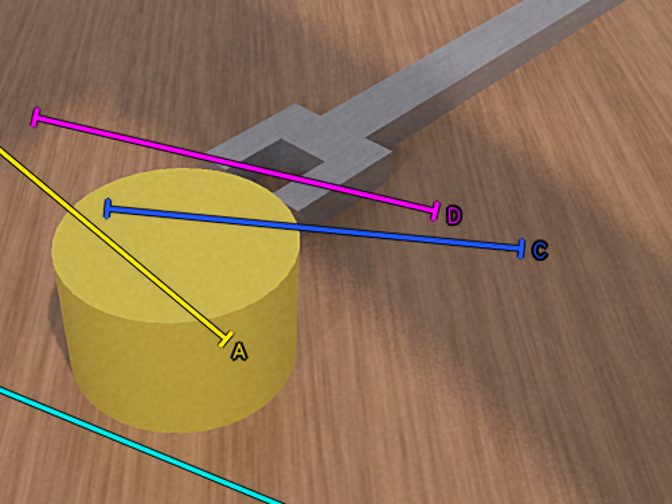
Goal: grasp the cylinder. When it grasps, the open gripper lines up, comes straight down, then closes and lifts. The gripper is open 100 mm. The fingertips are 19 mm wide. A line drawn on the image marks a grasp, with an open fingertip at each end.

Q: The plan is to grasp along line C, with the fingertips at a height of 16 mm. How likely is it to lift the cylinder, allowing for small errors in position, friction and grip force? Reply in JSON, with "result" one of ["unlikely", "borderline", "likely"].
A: {"result": "unlikely"}
